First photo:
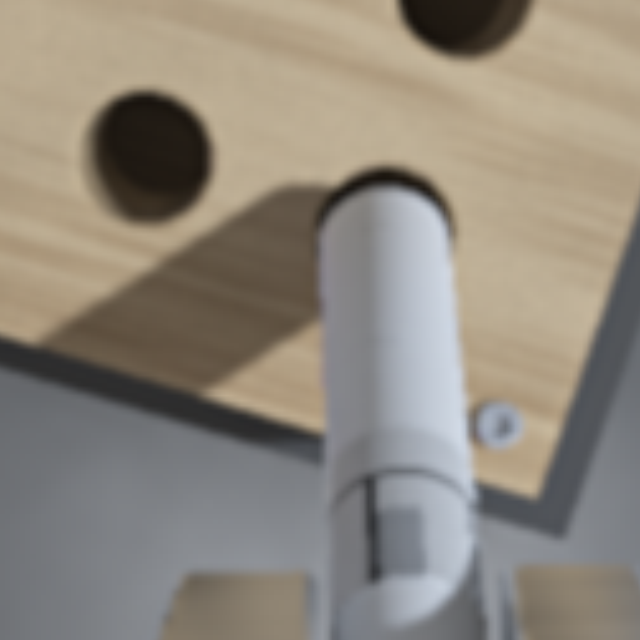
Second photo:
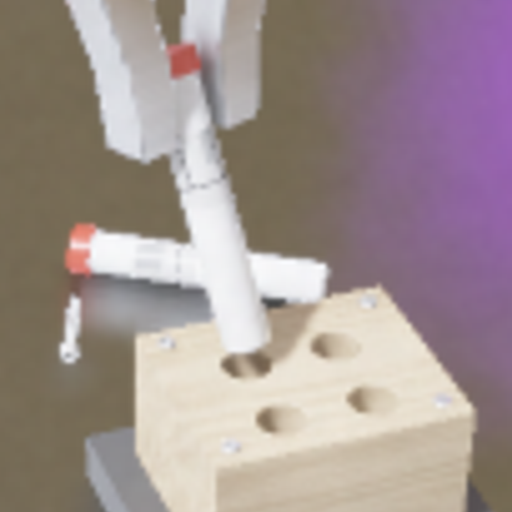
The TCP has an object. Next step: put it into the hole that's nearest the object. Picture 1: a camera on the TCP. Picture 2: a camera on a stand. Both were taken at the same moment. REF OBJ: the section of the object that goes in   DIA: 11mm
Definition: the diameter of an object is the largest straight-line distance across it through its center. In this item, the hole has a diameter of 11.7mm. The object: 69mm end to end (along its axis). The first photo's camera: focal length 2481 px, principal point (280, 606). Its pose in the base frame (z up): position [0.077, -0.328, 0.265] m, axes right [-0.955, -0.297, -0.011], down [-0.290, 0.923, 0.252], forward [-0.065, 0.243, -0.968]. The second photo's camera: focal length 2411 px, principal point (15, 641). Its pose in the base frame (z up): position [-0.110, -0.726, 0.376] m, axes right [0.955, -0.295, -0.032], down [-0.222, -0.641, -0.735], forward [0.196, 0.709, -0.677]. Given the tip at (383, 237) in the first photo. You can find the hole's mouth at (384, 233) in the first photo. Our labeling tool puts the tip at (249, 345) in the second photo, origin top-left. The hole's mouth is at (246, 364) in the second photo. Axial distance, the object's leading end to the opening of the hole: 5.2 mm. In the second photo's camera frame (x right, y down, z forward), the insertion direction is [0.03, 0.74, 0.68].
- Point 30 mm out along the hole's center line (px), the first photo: (396, 275)
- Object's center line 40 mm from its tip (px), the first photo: (402, 533)
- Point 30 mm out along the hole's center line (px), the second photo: (251, 254)
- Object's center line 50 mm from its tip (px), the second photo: (189, 136)
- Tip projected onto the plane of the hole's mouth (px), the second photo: (248, 364)
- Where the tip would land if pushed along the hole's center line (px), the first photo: (381, 231)

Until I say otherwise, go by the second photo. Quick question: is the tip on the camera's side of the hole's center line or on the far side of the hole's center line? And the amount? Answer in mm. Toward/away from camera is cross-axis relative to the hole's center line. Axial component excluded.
0.0 mm

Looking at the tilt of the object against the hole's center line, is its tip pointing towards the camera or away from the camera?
Towards

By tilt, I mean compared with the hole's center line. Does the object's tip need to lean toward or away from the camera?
It needs to lean away from the camera.

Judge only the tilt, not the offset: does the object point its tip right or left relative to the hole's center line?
Right

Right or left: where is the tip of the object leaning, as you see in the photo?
right

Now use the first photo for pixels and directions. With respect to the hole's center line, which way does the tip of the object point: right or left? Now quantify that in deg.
Left, 1°
